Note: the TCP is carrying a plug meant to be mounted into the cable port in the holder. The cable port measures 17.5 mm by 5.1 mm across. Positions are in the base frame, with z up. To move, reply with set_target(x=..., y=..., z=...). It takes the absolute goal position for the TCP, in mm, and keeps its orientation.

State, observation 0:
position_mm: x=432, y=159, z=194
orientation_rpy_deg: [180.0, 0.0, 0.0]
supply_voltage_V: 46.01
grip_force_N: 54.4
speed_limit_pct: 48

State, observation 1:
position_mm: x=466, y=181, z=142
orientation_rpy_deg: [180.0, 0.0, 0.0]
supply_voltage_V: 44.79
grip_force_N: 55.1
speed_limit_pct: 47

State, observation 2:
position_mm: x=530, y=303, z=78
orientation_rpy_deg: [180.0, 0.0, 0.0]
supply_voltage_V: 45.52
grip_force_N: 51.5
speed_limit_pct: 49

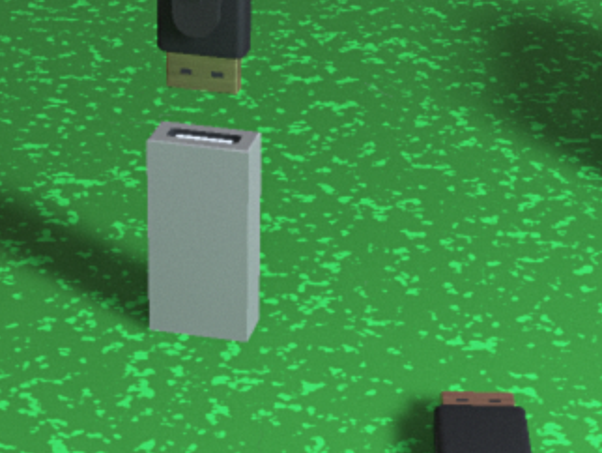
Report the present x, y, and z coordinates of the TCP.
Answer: x=530, y=303, z=78

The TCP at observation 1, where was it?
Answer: x=466, y=181, z=142

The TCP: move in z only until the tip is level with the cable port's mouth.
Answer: set_target(x=530, y=303, z=66)

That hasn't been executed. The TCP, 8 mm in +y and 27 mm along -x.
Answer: set_target(x=503, y=311, z=78)
